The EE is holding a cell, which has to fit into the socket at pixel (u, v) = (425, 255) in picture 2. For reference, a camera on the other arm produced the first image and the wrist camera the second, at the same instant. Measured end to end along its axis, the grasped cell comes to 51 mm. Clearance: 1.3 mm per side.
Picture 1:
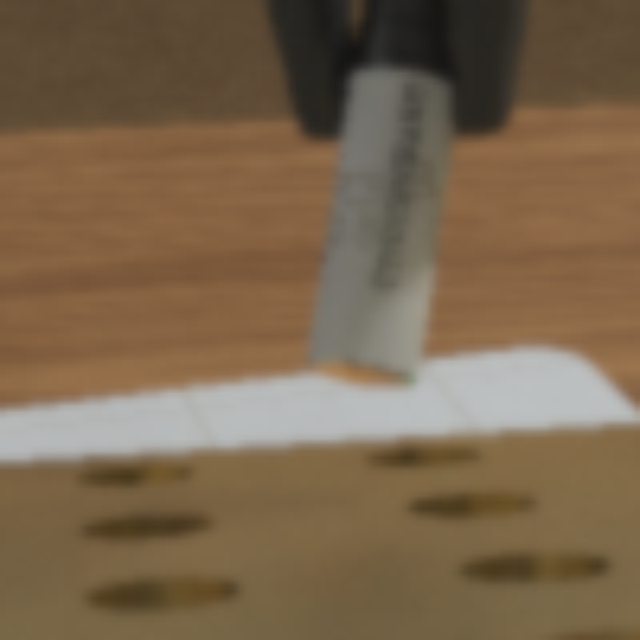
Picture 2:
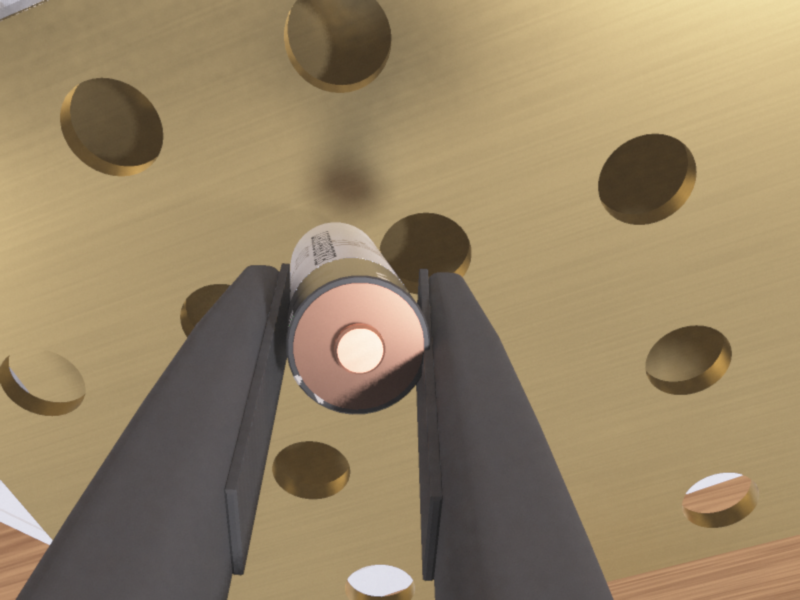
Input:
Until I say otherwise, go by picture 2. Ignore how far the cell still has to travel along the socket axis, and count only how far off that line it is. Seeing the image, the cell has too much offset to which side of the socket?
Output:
The left
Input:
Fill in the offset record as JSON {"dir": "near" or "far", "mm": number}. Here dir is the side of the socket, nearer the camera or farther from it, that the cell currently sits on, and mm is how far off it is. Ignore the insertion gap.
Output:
{"dir": "near", "mm": 5.5}
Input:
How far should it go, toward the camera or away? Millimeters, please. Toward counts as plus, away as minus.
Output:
-5.5 mm
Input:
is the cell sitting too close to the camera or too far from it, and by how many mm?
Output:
too close to the camera, 5.5 mm
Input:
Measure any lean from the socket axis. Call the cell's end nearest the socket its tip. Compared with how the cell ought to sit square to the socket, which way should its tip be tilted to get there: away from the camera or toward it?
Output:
Toward it
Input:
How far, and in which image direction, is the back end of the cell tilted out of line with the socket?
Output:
6° to the right
